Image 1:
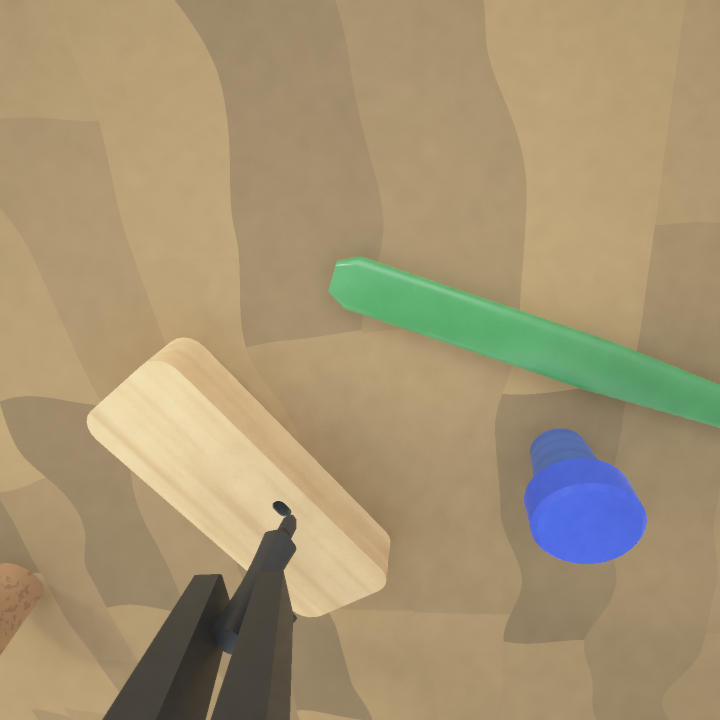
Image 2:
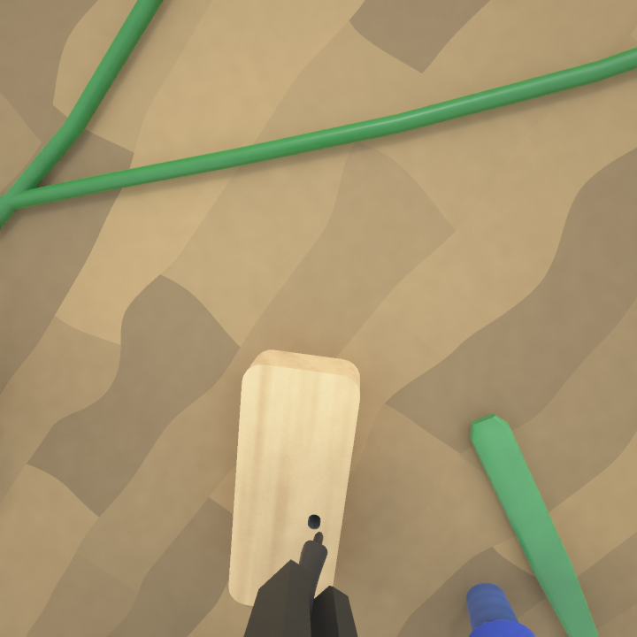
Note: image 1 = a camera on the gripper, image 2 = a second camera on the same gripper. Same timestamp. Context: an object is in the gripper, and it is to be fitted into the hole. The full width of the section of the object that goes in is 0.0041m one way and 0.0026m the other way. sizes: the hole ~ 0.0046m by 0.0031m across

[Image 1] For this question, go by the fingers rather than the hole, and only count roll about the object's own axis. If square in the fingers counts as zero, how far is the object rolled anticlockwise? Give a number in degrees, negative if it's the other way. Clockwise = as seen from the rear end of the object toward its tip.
22.9

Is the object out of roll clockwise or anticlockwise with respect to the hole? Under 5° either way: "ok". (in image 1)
Clockwise

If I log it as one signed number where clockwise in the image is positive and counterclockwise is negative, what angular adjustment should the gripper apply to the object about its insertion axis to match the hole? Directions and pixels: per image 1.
-11.7°

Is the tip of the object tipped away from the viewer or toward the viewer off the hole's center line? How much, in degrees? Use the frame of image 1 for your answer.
Toward, 3.7°

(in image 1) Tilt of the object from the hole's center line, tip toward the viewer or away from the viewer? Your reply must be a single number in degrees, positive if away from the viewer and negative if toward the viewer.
-3.7
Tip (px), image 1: [292, 518]
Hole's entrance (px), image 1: [281, 508]
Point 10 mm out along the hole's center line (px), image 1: [268, 542]
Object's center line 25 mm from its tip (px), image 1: [241, 617]
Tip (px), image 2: [319, 535]
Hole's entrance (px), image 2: [314, 521]
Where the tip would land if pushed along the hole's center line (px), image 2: [319, 530]
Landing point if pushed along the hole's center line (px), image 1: [294, 512]

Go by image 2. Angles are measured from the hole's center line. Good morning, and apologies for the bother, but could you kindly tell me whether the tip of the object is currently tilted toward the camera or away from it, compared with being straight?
Away

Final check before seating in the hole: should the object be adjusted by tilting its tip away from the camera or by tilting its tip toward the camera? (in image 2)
It should be adjusted by tilting its tip 3.5° toward the camera.

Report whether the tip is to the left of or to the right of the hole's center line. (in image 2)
Right

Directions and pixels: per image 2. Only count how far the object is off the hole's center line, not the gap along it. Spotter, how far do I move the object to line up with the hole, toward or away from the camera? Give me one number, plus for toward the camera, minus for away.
+2.5 mm
